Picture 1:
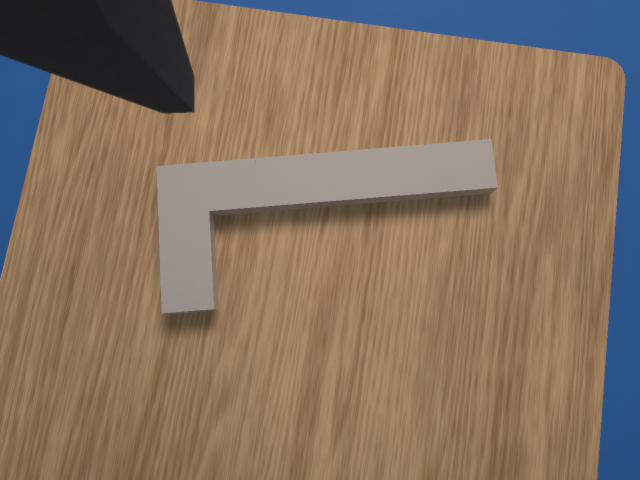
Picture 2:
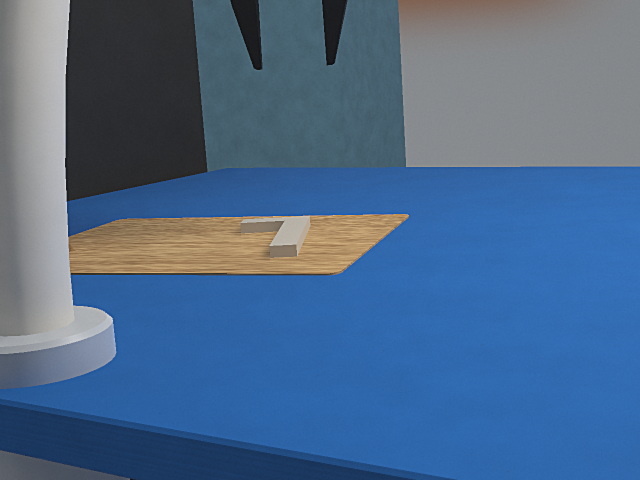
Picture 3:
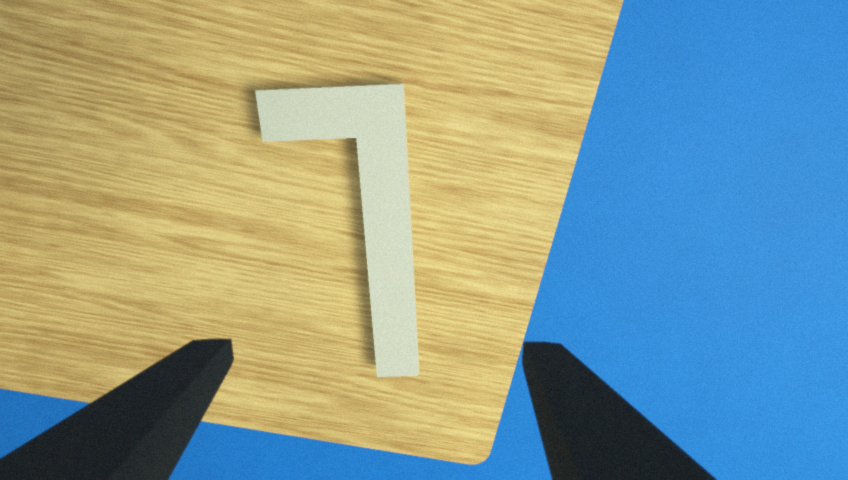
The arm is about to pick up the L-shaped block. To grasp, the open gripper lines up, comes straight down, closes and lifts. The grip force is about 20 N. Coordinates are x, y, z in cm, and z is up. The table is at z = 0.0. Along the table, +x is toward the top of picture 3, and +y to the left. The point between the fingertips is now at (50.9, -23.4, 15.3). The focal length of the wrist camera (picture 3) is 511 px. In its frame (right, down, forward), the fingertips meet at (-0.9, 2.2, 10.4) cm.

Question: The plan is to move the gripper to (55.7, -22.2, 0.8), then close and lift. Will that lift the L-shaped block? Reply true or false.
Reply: false
